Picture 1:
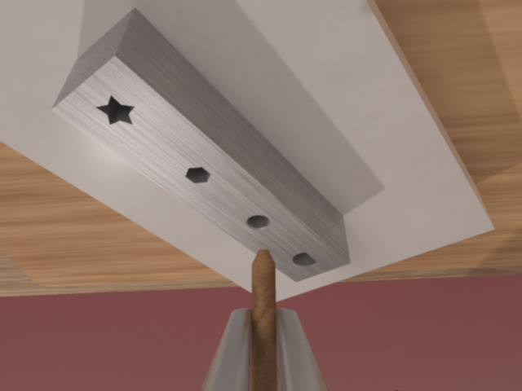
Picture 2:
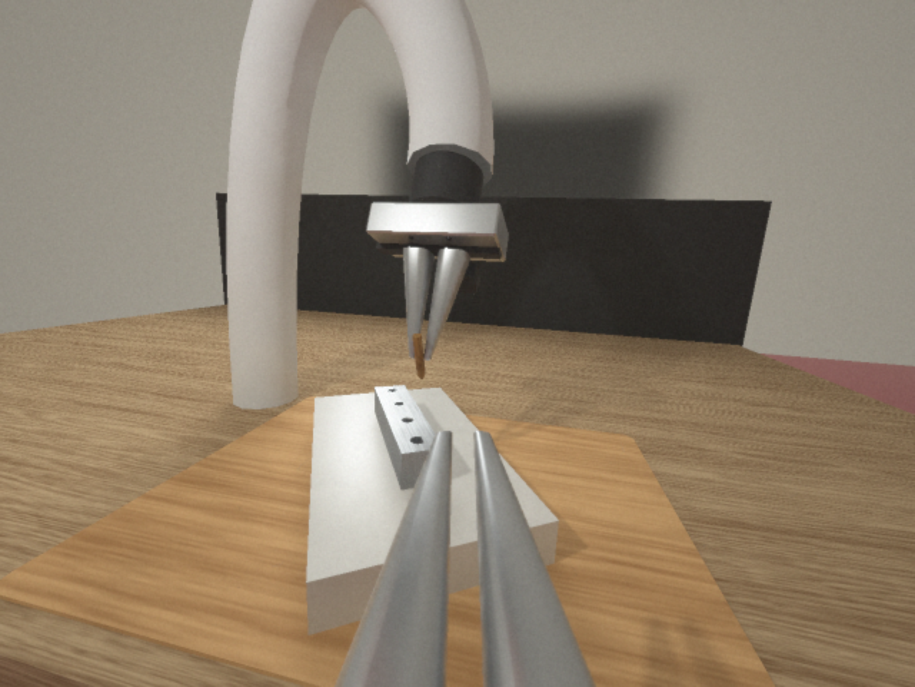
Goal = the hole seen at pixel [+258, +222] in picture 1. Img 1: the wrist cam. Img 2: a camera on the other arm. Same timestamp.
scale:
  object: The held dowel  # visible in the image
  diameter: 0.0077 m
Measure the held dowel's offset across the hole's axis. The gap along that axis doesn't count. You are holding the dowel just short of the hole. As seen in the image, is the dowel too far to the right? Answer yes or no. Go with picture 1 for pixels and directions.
Yes

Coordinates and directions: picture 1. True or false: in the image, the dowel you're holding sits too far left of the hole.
False

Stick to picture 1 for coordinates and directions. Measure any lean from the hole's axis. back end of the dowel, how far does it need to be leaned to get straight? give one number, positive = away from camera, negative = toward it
-18°

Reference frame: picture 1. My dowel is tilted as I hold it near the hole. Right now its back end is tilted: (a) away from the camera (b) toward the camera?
a

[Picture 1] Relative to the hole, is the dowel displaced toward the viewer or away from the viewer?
Toward the viewer

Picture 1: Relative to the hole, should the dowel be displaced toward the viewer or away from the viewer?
Away from the viewer
